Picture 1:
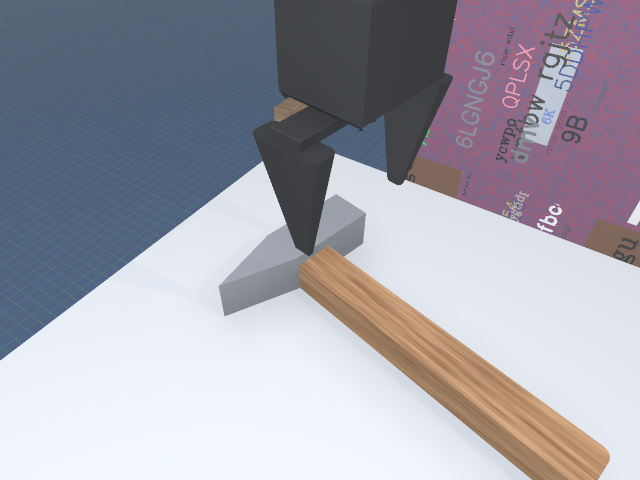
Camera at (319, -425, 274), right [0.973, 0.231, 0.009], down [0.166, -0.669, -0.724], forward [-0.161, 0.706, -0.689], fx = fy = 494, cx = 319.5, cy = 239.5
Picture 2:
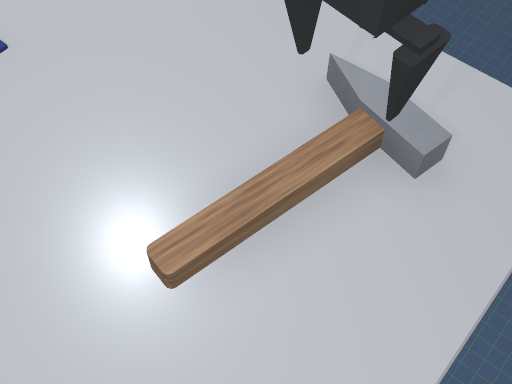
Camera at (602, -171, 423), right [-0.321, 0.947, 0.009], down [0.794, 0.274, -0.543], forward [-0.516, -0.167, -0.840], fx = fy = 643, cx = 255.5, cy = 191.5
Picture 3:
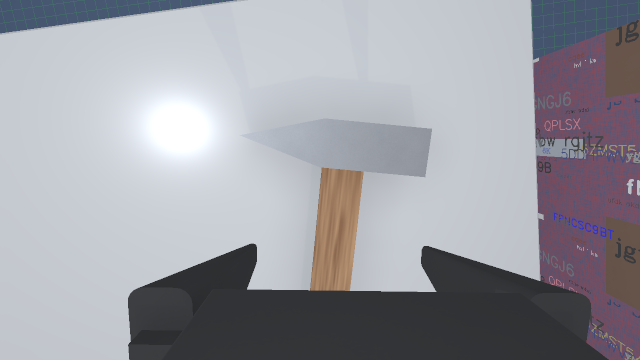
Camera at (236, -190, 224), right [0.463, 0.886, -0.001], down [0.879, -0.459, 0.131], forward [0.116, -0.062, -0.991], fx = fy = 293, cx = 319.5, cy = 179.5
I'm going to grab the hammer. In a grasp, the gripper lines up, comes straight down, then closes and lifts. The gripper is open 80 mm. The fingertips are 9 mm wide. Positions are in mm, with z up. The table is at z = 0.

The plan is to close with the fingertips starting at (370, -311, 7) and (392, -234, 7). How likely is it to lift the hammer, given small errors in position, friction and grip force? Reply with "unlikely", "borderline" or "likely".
unlikely
